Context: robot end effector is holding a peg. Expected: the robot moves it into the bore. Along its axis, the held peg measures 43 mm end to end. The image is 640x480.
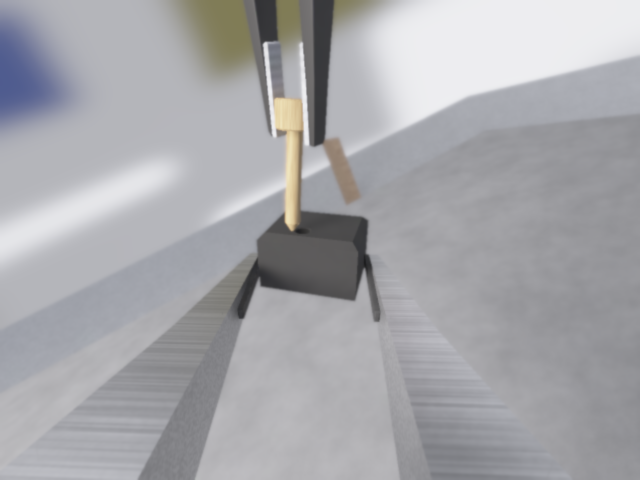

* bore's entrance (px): (302, 230)
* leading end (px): (292, 229)
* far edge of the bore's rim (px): (302, 227)
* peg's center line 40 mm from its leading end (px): (295, 109)
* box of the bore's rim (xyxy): [295, 227, 310, 233]
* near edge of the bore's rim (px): (303, 233)
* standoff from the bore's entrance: 1.1 mm
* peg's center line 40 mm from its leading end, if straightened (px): (288, 109)
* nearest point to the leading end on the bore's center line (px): (302, 227)
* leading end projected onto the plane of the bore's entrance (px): (292, 232)

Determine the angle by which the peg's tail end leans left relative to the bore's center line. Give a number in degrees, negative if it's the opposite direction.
-3

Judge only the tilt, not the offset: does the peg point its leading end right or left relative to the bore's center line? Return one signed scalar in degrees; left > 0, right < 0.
3

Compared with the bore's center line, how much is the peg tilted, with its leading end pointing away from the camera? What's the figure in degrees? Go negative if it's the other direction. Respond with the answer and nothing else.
-1

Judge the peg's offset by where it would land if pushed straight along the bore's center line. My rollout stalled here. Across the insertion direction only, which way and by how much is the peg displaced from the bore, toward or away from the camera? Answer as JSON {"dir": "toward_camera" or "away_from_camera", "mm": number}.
{"dir": "toward_camera", "mm": 1.6}
